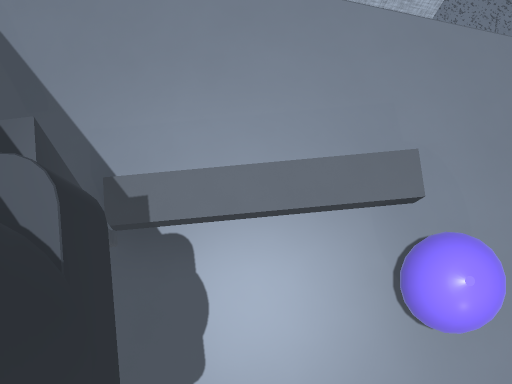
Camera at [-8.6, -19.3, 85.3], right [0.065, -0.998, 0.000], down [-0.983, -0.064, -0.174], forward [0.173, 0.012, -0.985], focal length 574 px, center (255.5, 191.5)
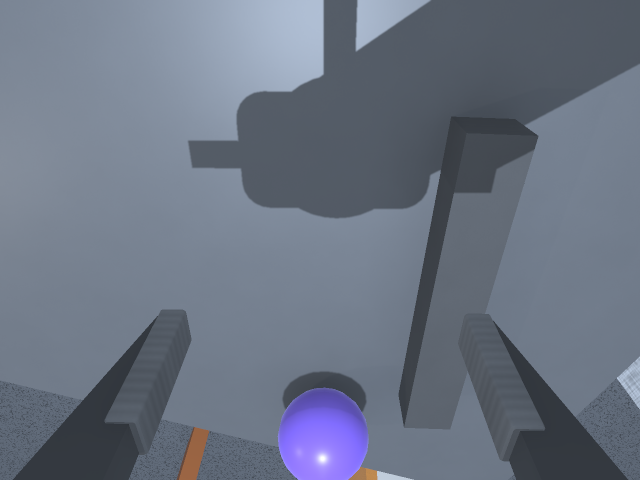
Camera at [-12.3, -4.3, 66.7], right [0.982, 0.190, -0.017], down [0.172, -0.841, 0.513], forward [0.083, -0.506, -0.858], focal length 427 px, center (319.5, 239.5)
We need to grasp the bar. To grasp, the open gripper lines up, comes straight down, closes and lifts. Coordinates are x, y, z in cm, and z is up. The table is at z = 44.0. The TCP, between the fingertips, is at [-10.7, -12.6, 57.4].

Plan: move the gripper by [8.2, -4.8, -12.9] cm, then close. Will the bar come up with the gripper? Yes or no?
Yes

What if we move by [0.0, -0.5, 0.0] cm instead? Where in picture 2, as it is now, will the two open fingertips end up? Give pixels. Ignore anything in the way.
[188, 337] and [454, 341]

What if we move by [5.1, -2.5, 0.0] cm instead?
[342, 404] and [582, 408]

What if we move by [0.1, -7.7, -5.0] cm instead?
[215, 373] and [378, 375]

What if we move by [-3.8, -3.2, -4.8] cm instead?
[125, 289] and [313, 291]

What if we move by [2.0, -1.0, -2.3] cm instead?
[264, 309] and [487, 312]

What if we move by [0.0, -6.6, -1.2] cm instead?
[191, 430] and [391, 434]
